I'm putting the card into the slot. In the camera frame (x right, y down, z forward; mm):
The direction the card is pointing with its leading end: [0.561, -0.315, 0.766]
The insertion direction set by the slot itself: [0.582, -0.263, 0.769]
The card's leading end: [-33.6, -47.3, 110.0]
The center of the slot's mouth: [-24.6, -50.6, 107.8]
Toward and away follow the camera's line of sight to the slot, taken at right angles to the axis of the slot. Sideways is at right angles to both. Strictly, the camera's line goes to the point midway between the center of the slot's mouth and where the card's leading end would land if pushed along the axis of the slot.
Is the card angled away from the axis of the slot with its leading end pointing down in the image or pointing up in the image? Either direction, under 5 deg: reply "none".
none
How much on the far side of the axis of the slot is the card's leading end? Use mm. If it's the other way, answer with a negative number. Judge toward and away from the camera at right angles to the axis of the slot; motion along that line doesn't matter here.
7.4
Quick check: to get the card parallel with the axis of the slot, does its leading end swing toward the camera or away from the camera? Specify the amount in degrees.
toward, 2 deg
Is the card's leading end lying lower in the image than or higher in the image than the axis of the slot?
lower
